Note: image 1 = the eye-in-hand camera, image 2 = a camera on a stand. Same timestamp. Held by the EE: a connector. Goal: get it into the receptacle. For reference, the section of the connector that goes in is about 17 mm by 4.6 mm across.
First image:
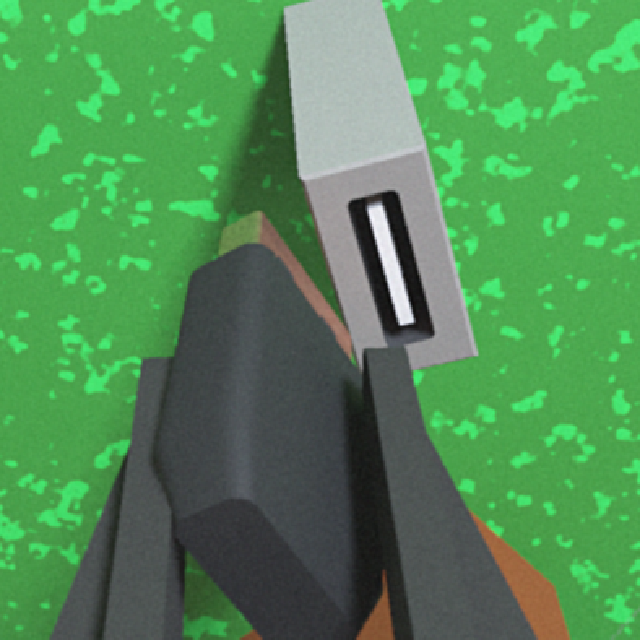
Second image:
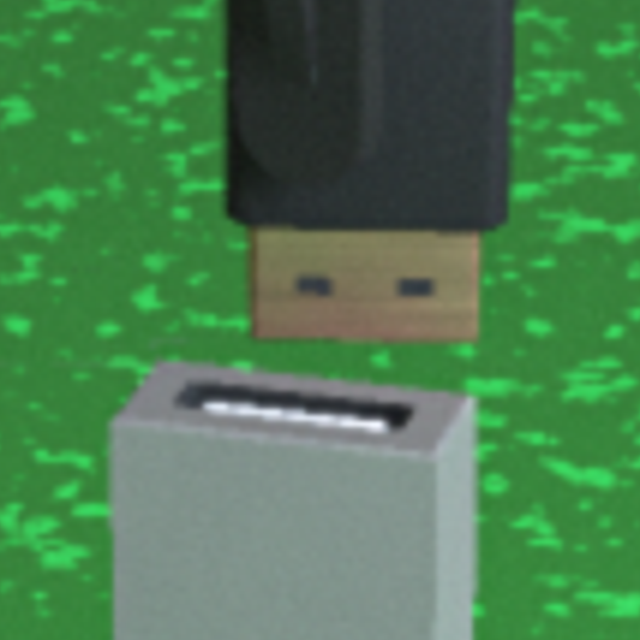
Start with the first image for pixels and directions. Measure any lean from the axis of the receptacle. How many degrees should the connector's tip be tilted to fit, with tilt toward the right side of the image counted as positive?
-4°

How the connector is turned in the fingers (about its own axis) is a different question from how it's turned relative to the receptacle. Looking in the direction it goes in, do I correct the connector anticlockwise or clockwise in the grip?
clockwise

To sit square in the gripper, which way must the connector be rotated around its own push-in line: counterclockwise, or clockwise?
It must be rotated clockwise, by 30 degrees.

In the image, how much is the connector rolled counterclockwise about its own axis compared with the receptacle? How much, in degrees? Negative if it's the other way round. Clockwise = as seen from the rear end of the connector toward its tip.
17

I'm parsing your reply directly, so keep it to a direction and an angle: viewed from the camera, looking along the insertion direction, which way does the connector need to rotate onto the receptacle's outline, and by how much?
clockwise 17°
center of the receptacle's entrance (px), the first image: (392, 271)
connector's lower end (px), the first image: (287, 284)
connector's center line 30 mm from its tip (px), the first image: (273, 495)
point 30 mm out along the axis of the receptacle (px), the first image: (433, 469)
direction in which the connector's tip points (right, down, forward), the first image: [0.09, -0.47, 0.88]
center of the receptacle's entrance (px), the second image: (294, 405)
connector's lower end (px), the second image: (363, 333)
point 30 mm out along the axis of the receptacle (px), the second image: (294, 21)
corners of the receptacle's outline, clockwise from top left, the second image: (189, 379), (418, 406), (401, 432), (170, 405)
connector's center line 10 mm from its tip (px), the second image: (365, 205)
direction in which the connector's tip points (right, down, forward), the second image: [-0.06, 0.90, 0.44]
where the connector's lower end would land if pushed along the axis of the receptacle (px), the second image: (362, 360)
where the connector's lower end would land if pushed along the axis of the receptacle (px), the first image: (287, 273)
